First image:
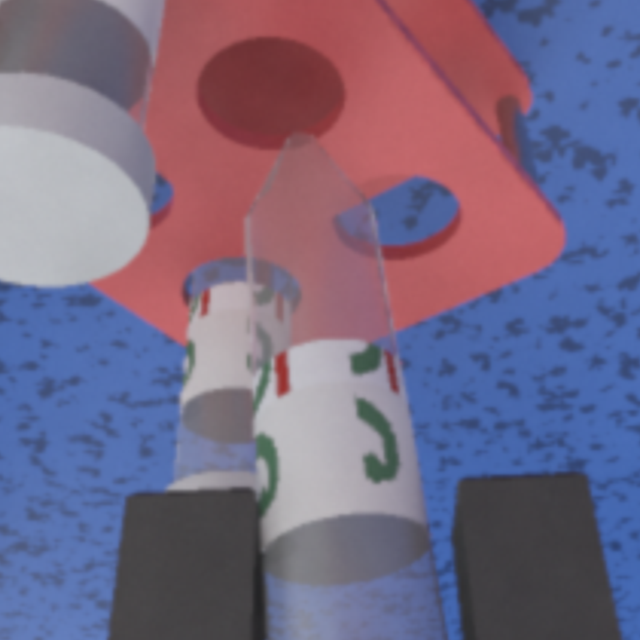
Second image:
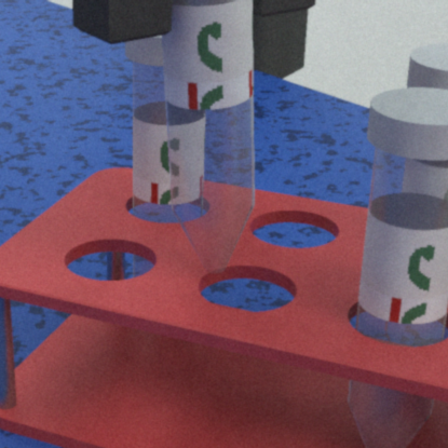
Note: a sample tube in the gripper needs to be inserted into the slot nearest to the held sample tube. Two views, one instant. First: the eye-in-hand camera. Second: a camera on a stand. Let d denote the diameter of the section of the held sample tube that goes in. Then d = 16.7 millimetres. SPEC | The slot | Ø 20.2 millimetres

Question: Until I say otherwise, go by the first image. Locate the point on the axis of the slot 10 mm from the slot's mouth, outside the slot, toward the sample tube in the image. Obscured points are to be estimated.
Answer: [269, 148]

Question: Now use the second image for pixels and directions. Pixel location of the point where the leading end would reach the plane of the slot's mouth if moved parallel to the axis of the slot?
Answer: [214, 279]

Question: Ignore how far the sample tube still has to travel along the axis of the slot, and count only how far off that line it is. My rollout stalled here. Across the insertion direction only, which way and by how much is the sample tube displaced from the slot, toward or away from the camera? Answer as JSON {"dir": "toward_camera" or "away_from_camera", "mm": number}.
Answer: {"dir": "away_from_camera", "mm": 3.1}

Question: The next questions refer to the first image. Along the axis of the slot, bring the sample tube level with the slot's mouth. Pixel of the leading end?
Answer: [300, 131]

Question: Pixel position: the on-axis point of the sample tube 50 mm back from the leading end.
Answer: [338, 476]

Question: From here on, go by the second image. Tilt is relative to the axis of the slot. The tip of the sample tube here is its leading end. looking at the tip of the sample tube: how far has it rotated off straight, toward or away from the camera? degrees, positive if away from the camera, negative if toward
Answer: +3°

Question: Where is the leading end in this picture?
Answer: [215, 268]

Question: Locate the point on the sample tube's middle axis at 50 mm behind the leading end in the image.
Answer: [206, 35]

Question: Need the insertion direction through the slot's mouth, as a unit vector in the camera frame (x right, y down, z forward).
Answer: [0.02, 0.88, 0.48]

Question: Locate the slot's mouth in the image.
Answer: [247, 287]

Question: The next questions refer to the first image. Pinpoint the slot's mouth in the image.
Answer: [271, 96]

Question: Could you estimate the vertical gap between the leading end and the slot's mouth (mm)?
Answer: 2.5 mm

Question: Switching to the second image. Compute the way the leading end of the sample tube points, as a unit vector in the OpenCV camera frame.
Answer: [0.09, 0.86, 0.51]

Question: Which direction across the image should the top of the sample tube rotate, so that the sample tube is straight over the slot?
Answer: Right

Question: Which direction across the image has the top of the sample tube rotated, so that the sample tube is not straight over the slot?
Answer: Left

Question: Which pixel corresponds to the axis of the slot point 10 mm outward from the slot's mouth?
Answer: [249, 244]

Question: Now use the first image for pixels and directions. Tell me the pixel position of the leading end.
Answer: [300, 143]
